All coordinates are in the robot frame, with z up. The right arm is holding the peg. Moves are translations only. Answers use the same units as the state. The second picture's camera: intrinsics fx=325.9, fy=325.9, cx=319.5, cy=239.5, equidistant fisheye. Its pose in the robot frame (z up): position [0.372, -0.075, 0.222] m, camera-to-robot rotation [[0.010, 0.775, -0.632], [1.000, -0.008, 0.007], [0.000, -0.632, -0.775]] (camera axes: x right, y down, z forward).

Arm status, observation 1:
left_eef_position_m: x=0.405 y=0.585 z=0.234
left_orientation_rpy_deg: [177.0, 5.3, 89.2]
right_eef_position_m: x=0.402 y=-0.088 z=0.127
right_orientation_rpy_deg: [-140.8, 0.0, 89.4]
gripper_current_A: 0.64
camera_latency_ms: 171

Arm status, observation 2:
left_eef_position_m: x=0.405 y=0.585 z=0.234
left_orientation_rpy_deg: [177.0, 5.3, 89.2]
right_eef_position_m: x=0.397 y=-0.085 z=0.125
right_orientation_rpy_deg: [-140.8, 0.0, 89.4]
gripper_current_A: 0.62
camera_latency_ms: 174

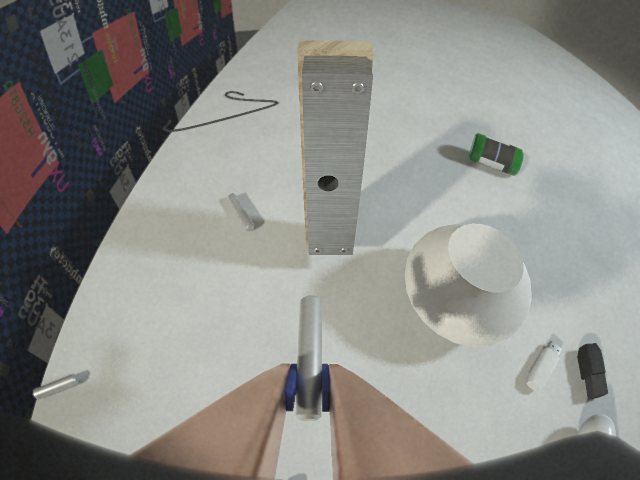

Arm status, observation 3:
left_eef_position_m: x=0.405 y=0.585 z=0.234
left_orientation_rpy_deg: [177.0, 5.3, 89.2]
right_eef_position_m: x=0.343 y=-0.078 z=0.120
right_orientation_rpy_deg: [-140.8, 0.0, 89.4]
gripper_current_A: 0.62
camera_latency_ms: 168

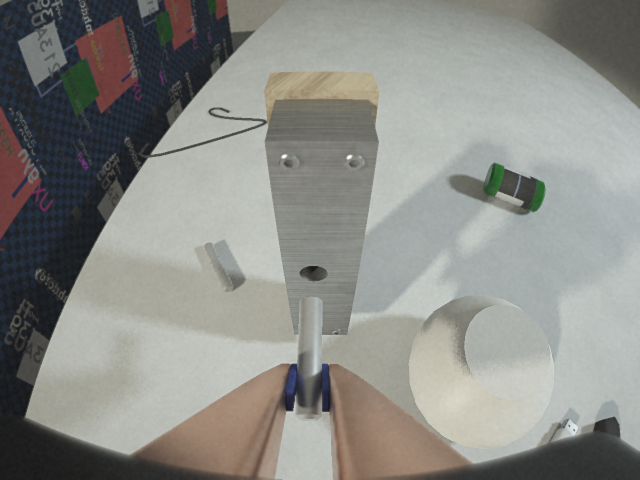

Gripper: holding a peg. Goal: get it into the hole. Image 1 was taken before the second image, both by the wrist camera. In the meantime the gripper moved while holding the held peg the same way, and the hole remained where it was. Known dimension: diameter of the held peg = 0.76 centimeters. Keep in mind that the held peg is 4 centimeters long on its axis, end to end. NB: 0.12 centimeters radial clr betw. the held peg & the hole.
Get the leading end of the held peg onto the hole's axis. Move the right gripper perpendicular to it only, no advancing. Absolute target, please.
x=0.343 y=-0.077 z=0.120

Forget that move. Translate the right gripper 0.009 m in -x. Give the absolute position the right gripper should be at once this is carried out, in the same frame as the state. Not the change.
x=0.334 y=-0.078 z=0.120
